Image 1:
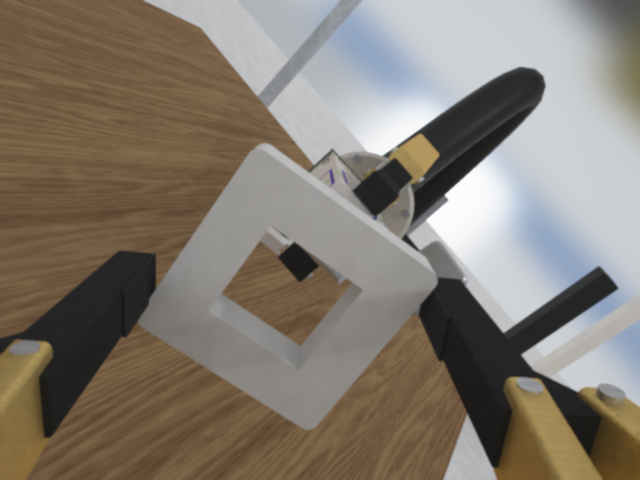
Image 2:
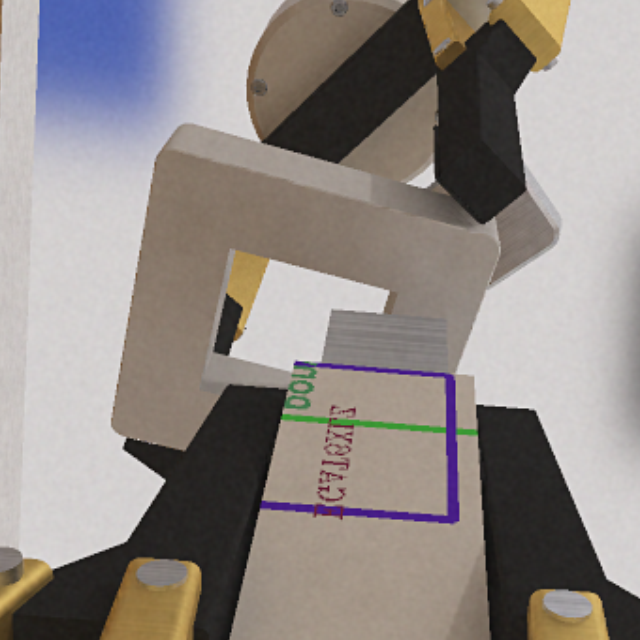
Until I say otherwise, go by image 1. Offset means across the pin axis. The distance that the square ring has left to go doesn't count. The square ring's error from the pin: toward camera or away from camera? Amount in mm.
Away from camera, 6.9 mm.
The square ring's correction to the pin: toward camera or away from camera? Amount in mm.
Toward camera, 6.9 mm.
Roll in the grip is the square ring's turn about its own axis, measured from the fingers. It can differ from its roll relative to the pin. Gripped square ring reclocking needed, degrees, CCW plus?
+31°
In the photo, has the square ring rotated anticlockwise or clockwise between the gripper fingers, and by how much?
It has rotated 31° clockwise between the fingers.
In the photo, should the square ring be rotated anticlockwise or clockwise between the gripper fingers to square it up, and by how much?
It should be rotated 31° anticlockwise between the fingers.
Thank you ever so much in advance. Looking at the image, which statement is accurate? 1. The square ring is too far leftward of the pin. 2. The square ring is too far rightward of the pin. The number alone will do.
1
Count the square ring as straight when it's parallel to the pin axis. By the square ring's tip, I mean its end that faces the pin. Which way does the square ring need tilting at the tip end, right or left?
Left
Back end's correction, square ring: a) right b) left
a
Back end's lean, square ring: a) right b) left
b
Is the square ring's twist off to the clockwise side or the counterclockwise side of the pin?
counterclockwise
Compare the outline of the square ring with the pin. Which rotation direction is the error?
Counterclockwise
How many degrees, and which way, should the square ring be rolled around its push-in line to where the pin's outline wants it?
11° clockwise.
